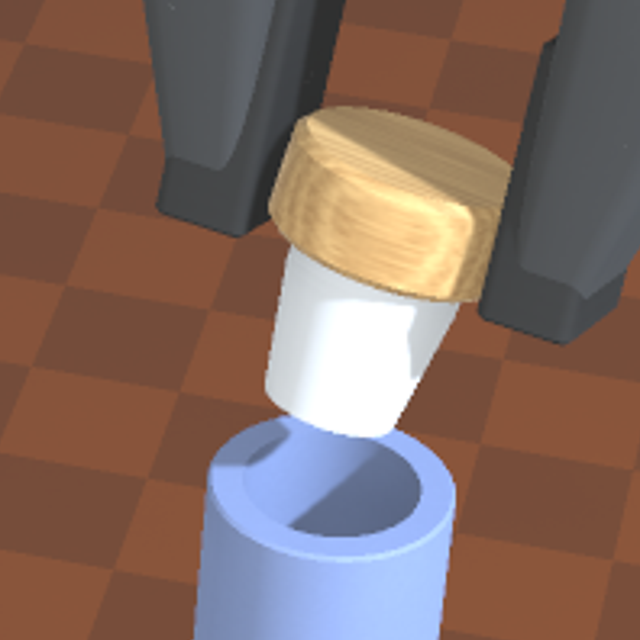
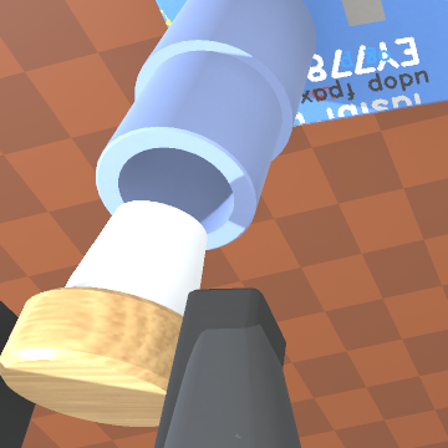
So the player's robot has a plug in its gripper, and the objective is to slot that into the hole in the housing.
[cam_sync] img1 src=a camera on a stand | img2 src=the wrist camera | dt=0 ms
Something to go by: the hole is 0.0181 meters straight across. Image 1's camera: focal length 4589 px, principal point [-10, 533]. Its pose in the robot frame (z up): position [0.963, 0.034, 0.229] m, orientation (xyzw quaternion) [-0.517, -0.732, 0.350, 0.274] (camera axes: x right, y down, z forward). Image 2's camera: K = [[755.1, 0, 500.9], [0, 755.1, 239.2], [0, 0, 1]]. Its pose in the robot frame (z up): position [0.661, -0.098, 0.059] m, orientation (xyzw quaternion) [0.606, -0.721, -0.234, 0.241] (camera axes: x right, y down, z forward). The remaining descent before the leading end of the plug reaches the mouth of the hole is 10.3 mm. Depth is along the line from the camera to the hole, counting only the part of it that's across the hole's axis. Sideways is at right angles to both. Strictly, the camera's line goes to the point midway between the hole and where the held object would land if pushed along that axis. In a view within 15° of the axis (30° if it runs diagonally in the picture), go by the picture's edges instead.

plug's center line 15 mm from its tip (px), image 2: [128, 313]
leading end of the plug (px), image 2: [161, 227]
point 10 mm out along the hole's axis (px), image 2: [159, 232]
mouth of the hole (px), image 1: [331, 483]
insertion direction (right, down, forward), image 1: [-0.04, 0.80, 0.60]
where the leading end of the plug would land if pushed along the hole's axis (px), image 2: [179, 188]
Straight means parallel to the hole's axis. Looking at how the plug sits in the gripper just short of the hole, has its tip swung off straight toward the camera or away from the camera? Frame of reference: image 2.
Its tip has swung 18.0° toward the camera.
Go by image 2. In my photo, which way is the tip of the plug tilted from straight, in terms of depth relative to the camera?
Toward the camera
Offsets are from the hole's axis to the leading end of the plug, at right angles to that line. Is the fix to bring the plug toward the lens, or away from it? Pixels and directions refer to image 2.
Away from the lens, 1 mm.
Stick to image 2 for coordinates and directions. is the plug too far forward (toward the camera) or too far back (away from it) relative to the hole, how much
too far forward, 1 mm
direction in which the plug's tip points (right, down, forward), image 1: [-0.28, 0.87, 0.41]
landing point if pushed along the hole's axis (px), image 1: [320, 487]
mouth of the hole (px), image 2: [176, 194]
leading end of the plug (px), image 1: [329, 404]
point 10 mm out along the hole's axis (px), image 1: [340, 403]
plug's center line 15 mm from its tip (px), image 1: [376, 270]
